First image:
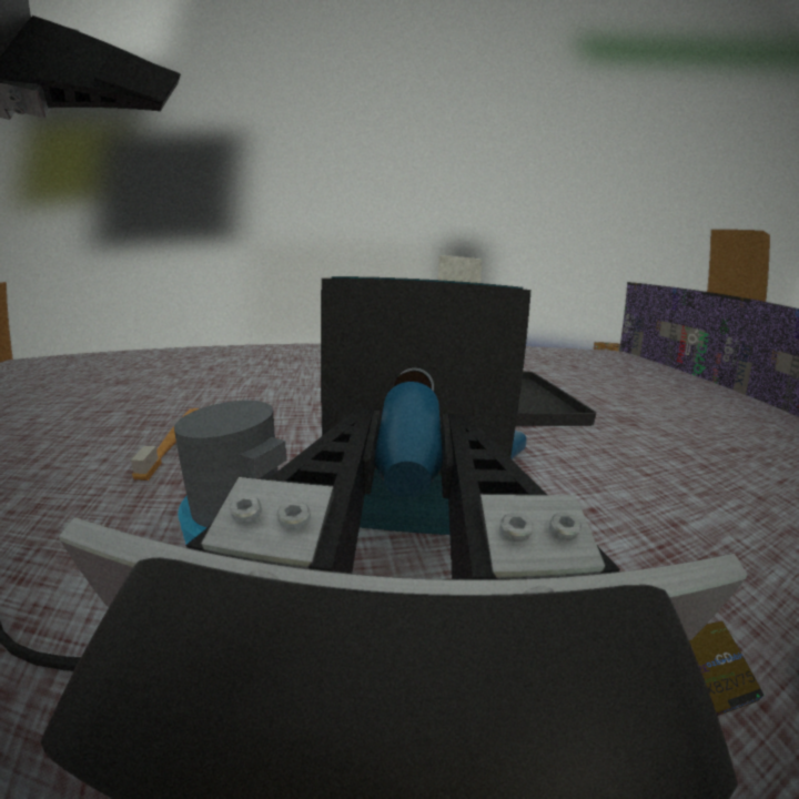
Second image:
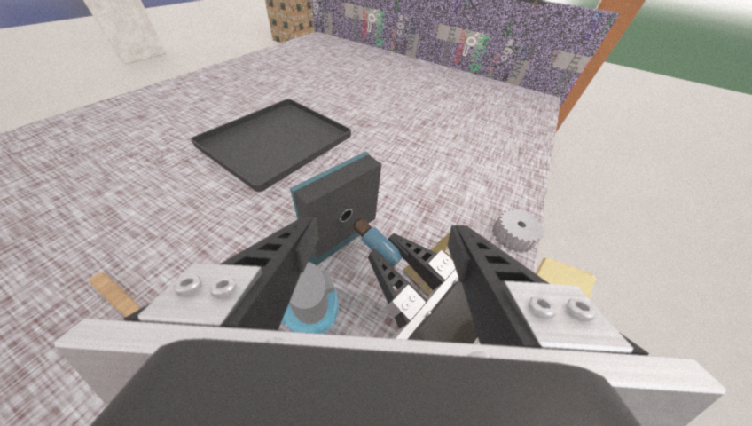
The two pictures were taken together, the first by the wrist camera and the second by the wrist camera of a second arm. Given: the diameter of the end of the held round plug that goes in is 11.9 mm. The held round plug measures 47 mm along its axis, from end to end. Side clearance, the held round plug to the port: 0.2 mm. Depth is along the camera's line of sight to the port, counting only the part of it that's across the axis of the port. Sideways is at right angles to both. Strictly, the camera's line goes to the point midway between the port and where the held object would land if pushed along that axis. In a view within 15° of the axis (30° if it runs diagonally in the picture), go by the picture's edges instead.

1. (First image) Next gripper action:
Tilt the held round plug's tail end 2 deg left and 10 deg up in the image, pivoting on its tip. Move the held round plug 4.3 mm down in the image. Then push it straight in.
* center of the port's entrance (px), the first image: (414, 386)
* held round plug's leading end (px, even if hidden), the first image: (412, 385)
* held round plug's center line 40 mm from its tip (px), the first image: (408, 460)
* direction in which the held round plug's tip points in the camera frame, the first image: [0.05, -0.46, 0.88]
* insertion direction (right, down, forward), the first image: [0.09, -0.30, 0.95]
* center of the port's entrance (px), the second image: (346, 215)
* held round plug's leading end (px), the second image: (357, 222)
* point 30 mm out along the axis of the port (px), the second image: (369, 236)
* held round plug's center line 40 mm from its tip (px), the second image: (390, 256)
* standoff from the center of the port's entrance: 14.3 mm
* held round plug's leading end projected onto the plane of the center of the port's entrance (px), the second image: (346, 212)
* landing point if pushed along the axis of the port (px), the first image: (414, 375)
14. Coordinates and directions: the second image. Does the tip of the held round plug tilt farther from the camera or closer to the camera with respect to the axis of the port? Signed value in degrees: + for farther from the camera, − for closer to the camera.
-10
